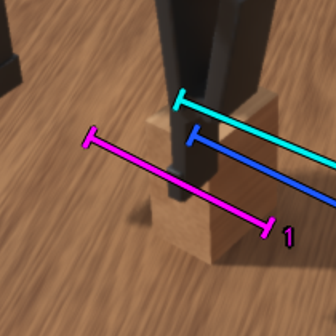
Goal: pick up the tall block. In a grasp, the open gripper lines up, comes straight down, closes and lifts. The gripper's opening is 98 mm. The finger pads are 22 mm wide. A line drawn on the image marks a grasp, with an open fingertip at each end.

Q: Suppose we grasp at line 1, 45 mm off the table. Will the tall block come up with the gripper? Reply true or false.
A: true
